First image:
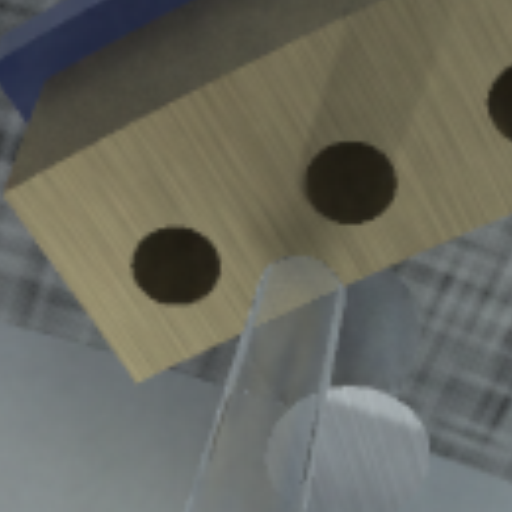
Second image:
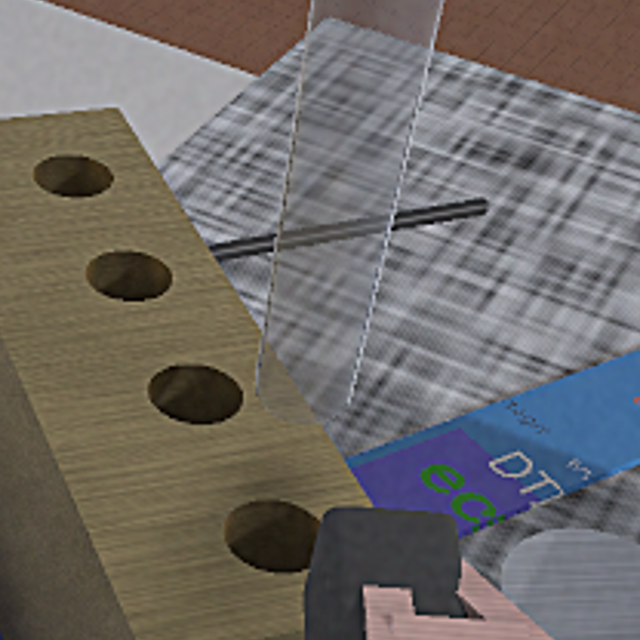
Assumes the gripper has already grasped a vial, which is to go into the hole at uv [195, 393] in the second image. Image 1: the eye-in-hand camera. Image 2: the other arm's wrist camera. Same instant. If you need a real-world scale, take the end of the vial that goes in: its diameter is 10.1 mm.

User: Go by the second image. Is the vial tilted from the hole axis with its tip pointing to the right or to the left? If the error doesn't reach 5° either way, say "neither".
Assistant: neither

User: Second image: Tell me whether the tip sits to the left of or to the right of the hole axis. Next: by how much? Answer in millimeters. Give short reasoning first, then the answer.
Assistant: Tip at [302, 393], hole at [195, 393]
Gap along the axis ≈ 7.0 mm
Pushed straight in, it lands at [290, 444]
Its miss has a component of 102.5 px to the right
Scale that way ≈ 9.17 px/mm
Offset = 102.5 / 9.17 = 11.2 mm
Final answer: Right, 11.2 mm

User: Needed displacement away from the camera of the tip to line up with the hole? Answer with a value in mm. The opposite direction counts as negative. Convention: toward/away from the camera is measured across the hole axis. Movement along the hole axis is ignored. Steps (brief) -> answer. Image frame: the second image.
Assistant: The second image: tip at [302, 393], hole at [195, 393]
The first image: tip at [301, 292], hole at [351, 183]
Let g be the gap along the axis, d the offset away from the second image's camera, and s the offset to the right in the second image
s ≈ 11.2 mm
In the second image it looks 1.7 mm out along the axis: 0.79 g + 0.61 d - 0.03 s = 1.7
In the first image it looks -8.0 mm across the axis (right is positive): 0.98 d - 0.21 s = -8.0
Solving: g = 7.0 mm, d = -5.8 mm
Final answer: +5.8

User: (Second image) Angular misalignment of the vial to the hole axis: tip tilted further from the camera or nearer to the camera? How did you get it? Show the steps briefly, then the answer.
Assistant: If it were straight, the vial would be seen about 53° from end-on
It's seen about 45° from end-on
Its back end leans 53 - 45 = 8° nearer to the camera, so its tip points further from the camera
Final answer: Further

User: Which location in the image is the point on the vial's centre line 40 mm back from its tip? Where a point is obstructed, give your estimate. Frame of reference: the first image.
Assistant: [258, 462]

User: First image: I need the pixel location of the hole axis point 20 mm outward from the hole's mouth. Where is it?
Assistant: [364, 251]

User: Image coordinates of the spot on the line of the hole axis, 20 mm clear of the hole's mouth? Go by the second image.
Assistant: [221, 235]

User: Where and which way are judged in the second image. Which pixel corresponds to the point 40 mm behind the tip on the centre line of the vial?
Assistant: [369, 39]

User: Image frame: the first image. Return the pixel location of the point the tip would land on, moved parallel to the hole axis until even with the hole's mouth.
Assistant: [299, 267]
